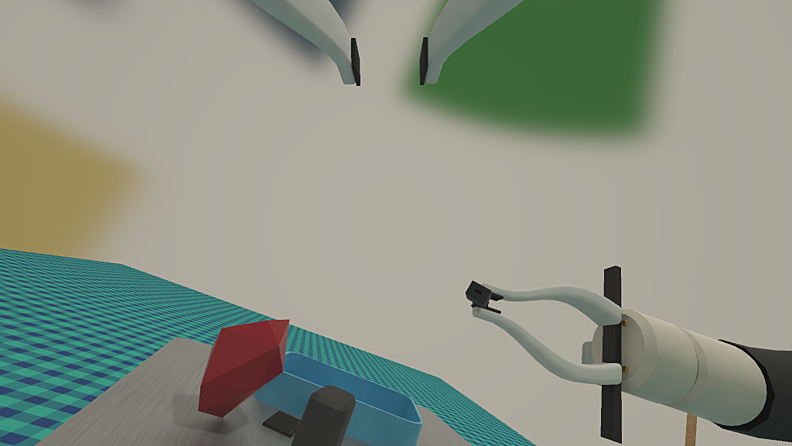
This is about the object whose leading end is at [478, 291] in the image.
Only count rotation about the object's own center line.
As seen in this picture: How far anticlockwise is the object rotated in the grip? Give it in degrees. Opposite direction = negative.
-18
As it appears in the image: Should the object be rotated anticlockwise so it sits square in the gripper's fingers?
Yes
